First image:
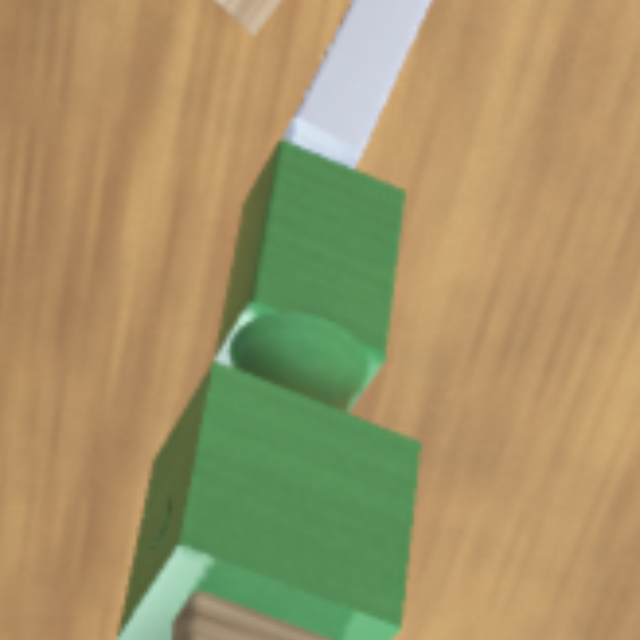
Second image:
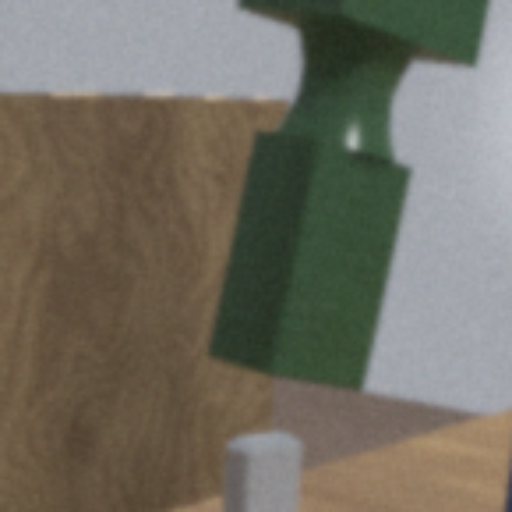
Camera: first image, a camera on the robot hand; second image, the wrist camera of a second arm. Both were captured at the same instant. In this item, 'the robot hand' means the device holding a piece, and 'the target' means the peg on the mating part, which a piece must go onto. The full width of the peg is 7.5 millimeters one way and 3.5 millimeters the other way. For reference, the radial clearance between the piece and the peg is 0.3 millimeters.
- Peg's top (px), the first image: [319, 152]
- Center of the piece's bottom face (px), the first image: [324, 197]
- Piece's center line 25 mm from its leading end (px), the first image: [294, 385]
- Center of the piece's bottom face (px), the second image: [285, 374]
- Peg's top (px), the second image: [264, 436]
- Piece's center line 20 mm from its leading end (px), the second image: [330, 169]
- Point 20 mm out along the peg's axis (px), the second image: [277, 226]
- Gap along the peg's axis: 6 mm
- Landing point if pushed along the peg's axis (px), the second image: [281, 434]
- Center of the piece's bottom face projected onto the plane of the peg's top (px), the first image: [339, 163]

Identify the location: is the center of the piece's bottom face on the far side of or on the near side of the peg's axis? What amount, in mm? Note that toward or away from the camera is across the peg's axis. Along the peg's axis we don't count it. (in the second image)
2 mm to the far side

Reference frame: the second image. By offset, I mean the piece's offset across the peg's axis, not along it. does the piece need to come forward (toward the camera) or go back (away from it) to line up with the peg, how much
forward, 2 mm

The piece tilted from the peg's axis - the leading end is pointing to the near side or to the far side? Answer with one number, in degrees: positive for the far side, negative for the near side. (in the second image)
-6

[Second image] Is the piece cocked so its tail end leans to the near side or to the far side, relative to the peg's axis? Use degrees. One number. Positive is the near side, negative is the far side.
-6

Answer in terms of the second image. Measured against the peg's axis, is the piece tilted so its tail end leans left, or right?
Right

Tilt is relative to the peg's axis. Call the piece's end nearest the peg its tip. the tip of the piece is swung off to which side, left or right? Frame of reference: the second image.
left

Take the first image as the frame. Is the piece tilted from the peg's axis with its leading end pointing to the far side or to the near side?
Near side

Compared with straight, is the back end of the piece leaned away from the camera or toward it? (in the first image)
Away from the camera

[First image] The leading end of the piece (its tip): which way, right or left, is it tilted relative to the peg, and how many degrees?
Left, 11°
